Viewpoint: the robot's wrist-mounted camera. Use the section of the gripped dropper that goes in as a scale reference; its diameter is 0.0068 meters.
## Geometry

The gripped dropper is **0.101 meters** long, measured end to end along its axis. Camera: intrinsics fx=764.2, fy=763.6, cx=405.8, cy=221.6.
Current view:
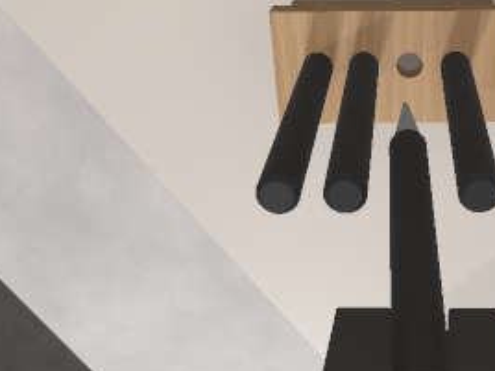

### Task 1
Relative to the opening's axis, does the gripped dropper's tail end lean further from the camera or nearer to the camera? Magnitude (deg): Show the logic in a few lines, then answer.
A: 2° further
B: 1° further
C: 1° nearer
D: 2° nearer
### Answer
Leading end at [405, 104]
50 mm back along its center line: [411, 204]
If it were straight, that would be at [406, 197]
The difference has a component of 7.7 px further from the camera
At about 4.68 px/mm, that's 7.7 / 4.68 = 1.6 mm
Its tail end leans asin(1.6 / 50) = 2° that way, so its leading end points nearer to the camera
=> A
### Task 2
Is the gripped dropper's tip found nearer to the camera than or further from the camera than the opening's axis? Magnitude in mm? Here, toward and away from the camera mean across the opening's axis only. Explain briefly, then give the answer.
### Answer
Leading end at [405, 104], opening at [409, 65]
Gap along the axis ≈ 24.1 mm
Pushed straight in, it lands at [405, 73]
Its miss has a component of 8.3 px further from the camera
Scale that way ≈ 3.56 px/mm
Offset = 8.3 / 3.56 = 2.3 mm
=> Further, 2.3 mm
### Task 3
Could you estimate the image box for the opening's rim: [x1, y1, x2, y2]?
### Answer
[396, 52, 422, 78]
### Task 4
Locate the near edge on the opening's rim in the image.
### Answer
[409, 52]
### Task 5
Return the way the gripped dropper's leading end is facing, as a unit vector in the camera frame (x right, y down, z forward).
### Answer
[-0.02, -0.51, 0.86]
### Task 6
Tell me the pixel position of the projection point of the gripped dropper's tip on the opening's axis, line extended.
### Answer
[410, 95]
